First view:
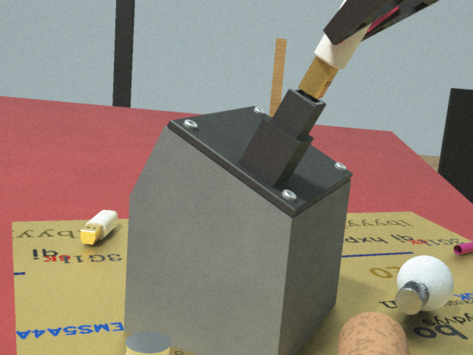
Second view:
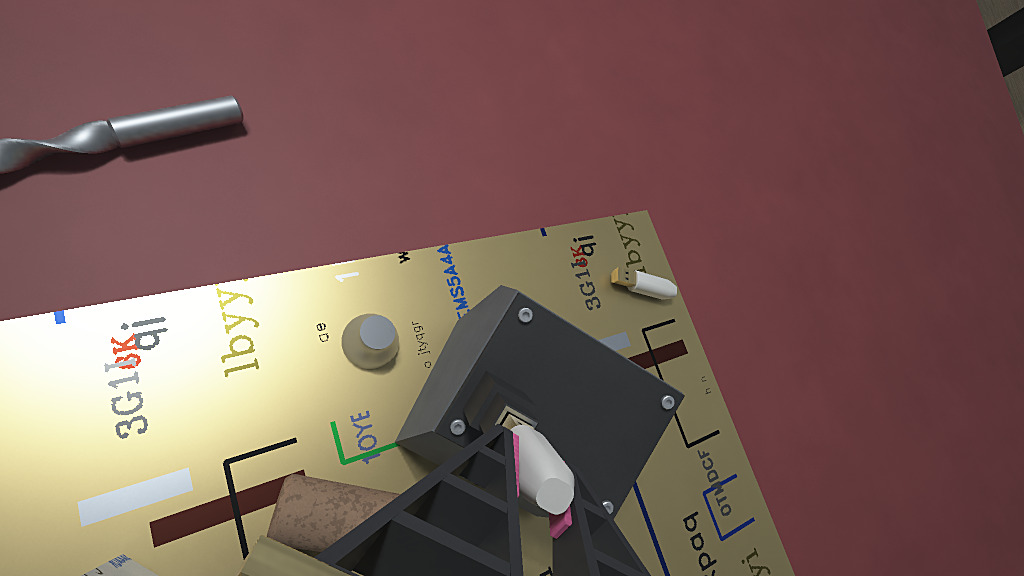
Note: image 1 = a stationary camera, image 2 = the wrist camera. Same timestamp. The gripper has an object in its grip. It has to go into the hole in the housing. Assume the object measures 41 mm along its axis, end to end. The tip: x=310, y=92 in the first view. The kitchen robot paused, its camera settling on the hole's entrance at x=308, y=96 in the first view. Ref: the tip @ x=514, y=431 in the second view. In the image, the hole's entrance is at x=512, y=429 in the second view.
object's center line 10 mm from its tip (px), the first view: x=325, y=66
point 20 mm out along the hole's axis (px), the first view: x=339, y=42
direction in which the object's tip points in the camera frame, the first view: [-0.46, 0.80, 0.38]
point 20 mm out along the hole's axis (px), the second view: x=529, y=455
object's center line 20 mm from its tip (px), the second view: x=530, y=457
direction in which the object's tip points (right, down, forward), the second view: [-0.20, -0.06, 0.98]
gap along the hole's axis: 1.3 mm
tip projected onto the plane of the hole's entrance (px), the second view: x=513, y=430
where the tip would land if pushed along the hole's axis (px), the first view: x=308, y=96
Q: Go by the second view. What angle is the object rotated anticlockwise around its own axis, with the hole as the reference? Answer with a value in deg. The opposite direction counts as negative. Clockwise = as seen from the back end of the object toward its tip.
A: 0
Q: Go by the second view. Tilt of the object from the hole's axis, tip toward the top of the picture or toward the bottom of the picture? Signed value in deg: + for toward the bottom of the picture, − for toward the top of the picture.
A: 0
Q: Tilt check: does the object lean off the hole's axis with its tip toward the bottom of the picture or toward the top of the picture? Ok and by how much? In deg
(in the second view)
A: 0°
